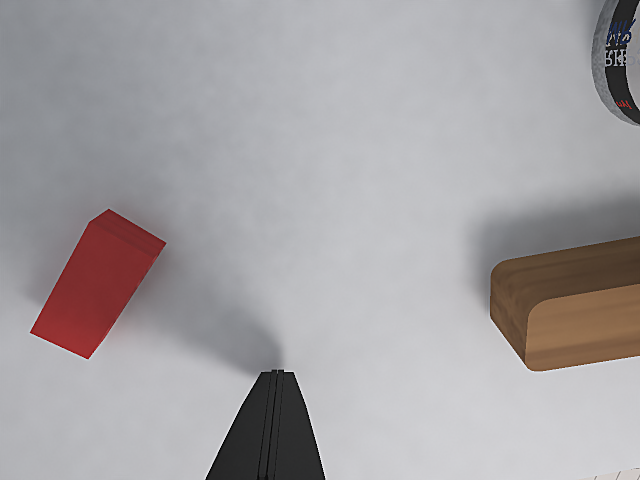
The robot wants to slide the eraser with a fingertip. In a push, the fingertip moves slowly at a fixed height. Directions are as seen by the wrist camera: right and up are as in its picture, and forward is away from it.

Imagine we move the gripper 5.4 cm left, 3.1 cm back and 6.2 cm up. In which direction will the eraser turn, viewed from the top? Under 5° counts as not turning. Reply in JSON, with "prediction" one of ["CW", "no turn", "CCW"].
{"prediction": "CCW"}

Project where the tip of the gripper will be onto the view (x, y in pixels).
[89, 221]
